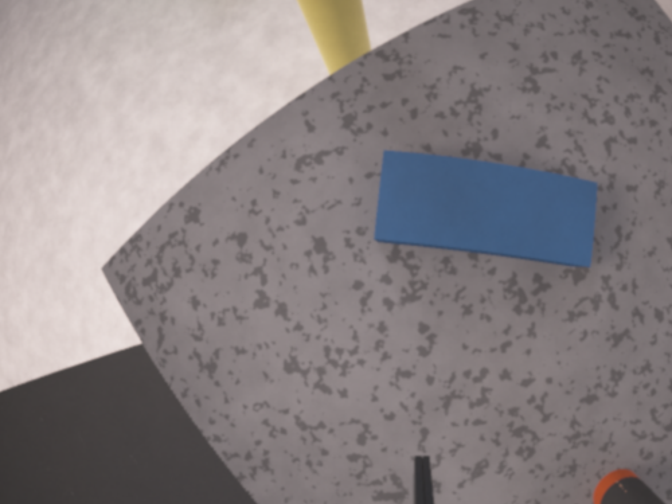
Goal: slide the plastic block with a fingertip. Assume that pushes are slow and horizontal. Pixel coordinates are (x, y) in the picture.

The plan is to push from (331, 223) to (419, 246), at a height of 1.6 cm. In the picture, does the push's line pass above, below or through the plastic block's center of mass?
Below it

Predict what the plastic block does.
It slides, and turns counterclockwise by about 10° (seen from above).
